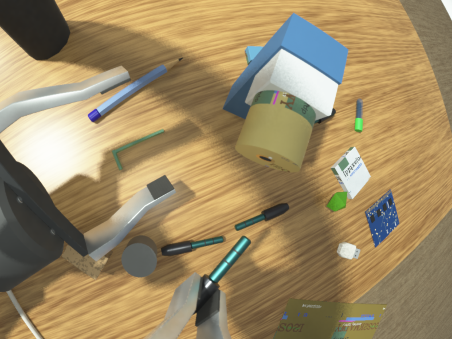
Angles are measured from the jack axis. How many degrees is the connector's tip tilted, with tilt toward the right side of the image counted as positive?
19°

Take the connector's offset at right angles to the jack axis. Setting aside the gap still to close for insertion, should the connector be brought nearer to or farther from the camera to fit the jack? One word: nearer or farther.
nearer

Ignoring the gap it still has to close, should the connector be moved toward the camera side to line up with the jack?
Yes

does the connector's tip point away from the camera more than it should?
yes

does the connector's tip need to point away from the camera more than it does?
no

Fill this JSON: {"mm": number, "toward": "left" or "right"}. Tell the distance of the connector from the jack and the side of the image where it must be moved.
{"mm": 5.5, "toward": "left"}

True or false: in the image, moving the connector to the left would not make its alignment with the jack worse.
True

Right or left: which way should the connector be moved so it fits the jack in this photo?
left
